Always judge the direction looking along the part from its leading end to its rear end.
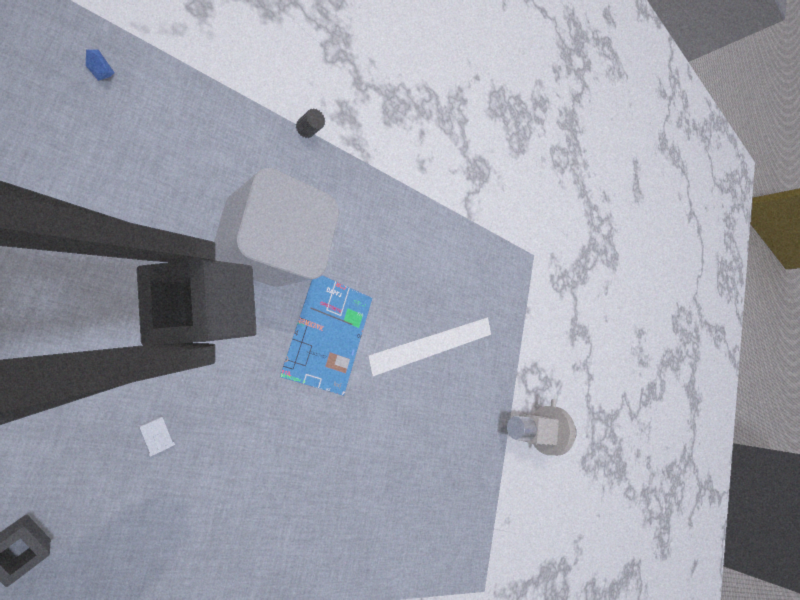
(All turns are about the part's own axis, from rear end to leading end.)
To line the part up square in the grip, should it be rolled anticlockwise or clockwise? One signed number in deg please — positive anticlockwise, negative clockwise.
4.1
